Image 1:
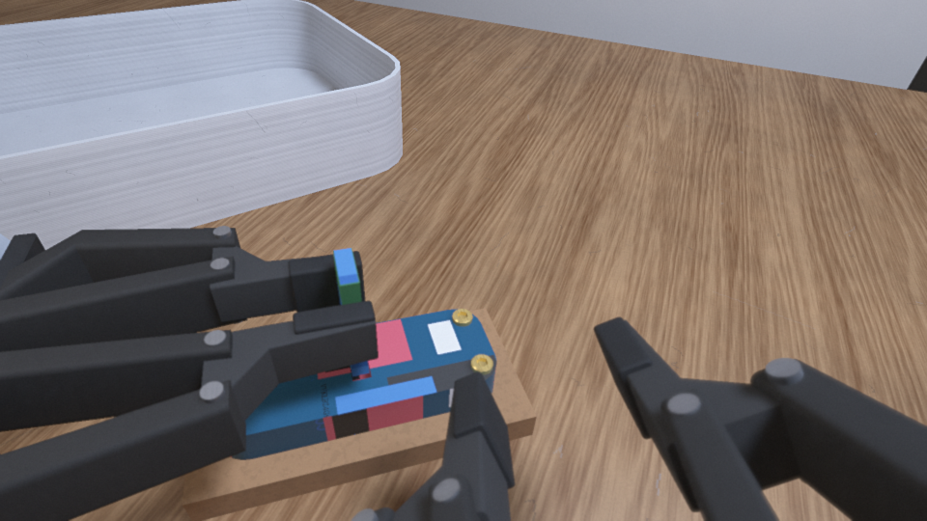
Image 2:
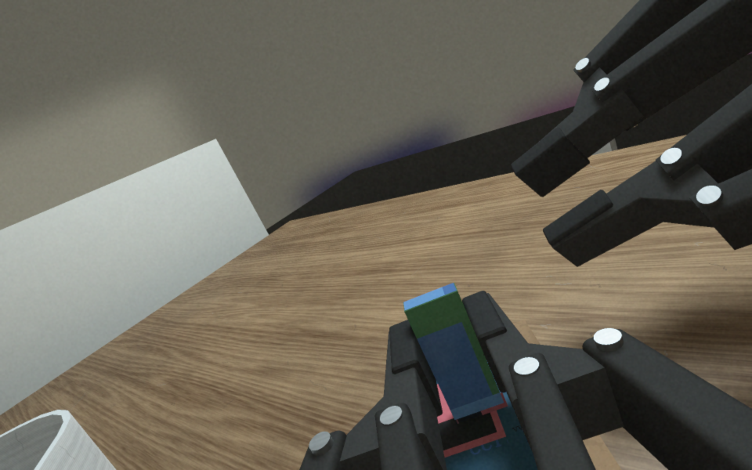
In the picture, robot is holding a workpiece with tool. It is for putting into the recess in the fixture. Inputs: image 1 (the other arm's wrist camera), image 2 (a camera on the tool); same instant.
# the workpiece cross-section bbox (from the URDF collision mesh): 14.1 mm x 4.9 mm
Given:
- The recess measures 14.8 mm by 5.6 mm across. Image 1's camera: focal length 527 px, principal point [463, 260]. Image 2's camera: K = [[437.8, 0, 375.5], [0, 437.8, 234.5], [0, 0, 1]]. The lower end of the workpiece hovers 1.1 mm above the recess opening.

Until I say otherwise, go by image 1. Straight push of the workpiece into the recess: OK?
Yes. It's lined up and straight, so guide it straight in.
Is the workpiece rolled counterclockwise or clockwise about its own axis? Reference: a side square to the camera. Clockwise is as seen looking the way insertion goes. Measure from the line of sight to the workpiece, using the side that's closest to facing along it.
counterclockwise
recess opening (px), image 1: [358, 359]
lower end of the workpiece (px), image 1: [357, 356]
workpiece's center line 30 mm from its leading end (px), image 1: [348, 283]
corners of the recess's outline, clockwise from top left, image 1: [345, 343], [363, 340], [371, 377], [352, 381]
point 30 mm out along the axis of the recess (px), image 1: [349, 287]
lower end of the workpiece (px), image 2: [477, 405]
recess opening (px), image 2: [479, 408]
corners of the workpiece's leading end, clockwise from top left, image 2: [451, 408], [499, 391], [504, 403], [454, 420]
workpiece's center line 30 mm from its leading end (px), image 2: [438, 316]
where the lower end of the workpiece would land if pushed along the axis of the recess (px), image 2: [478, 408]
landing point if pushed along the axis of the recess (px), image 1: [357, 359]
